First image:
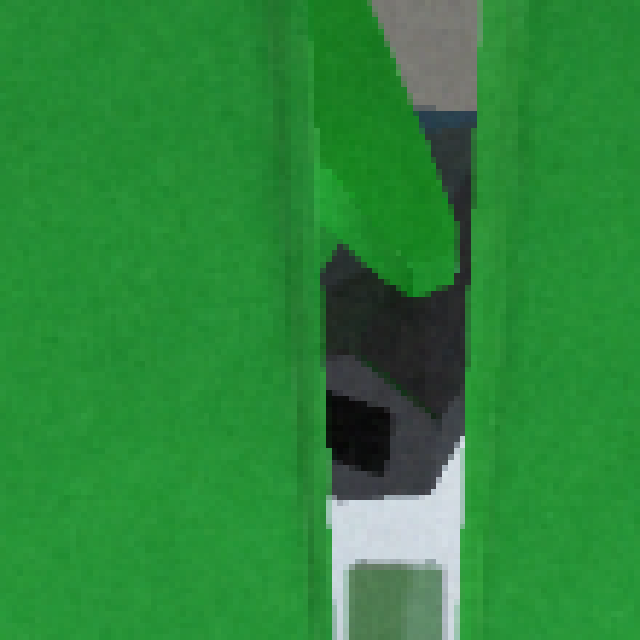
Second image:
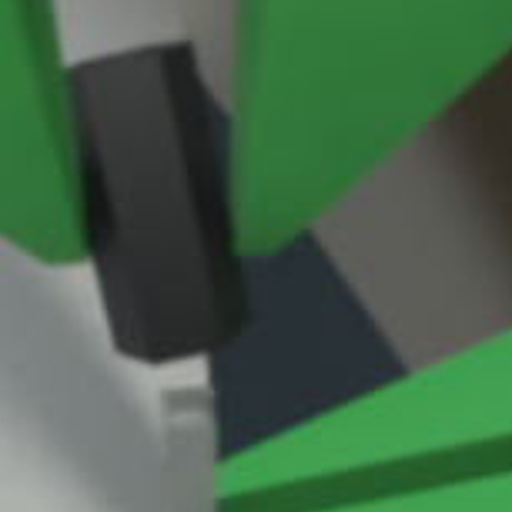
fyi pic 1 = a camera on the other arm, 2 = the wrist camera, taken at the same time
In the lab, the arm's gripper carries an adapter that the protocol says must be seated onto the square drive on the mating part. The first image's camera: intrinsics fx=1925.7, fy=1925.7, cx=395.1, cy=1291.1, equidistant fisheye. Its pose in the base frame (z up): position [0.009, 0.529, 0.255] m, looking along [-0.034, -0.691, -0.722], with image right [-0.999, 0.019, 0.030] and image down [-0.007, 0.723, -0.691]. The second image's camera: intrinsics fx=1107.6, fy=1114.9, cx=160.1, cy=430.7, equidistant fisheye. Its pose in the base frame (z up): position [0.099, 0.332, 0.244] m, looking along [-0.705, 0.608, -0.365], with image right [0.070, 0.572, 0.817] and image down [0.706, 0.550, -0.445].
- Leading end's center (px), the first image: x=344, y=431
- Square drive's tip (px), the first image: x=395, y=577
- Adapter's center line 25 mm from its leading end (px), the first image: x=467, y=233
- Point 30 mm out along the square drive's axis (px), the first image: x=395, y=246
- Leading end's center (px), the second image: x=184, y=339
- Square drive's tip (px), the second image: x=186, y=399
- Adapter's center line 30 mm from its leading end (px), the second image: x=119, y=65
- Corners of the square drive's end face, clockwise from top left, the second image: x=163, y=385, x=207, y=383, x=209, y=413, x=165, y=416
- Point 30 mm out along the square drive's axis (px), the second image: x=176, y=182
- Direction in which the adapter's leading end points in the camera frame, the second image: [0.22, 0.89, 0.40]
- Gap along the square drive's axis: 12.3 mm
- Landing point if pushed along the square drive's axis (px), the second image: x=188, y=420
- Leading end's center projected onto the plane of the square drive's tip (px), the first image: x=342, y=577

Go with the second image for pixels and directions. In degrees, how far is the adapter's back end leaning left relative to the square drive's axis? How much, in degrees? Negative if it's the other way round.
10

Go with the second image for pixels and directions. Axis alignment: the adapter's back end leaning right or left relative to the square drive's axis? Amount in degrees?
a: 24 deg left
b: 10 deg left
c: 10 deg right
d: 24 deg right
b

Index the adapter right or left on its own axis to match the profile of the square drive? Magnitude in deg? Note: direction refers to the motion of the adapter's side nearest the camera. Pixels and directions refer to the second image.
Left, 4 deg

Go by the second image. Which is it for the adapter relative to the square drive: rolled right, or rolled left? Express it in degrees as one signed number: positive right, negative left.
4

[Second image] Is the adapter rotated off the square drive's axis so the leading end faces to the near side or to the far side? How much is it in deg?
Near side, 21 deg

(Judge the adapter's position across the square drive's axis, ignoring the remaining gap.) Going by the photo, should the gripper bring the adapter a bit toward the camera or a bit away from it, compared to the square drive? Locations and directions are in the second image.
A bit away from the camera, 3.5 mm.

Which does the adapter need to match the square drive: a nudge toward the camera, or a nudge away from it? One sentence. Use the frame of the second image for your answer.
It needs a nudge away from the camera.
